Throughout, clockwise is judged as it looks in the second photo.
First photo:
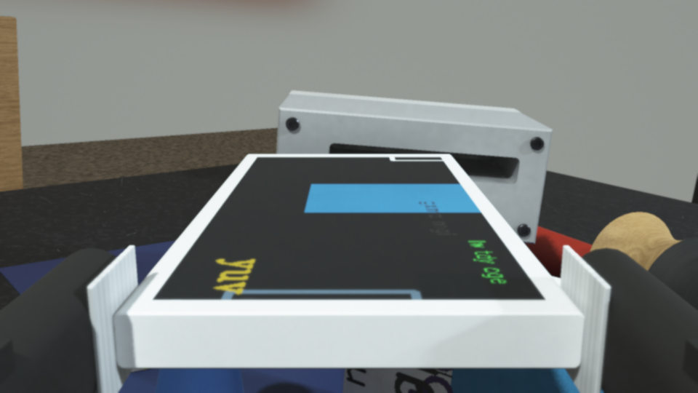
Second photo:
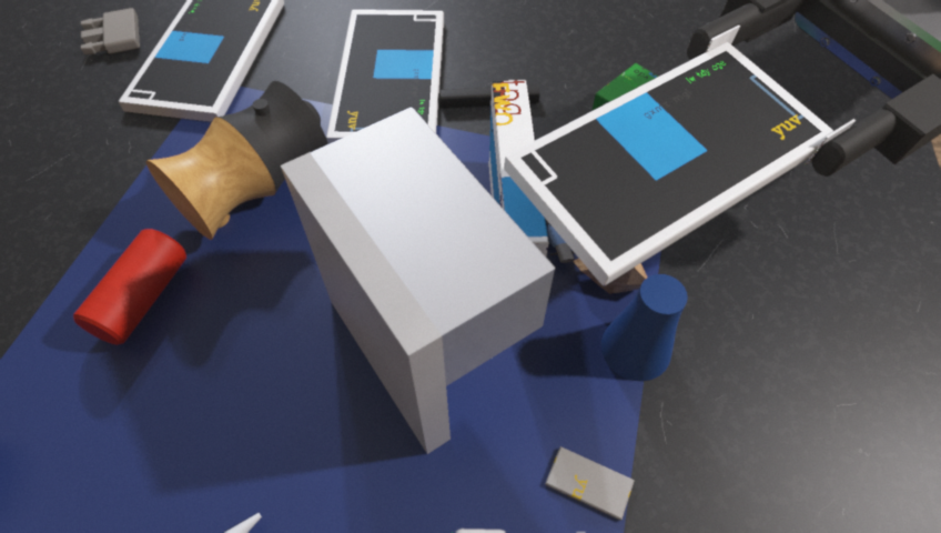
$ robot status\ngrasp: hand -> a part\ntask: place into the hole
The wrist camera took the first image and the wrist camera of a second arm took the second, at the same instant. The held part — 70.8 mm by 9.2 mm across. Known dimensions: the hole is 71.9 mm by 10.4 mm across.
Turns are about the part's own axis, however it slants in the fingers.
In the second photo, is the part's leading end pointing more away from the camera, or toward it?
Toward
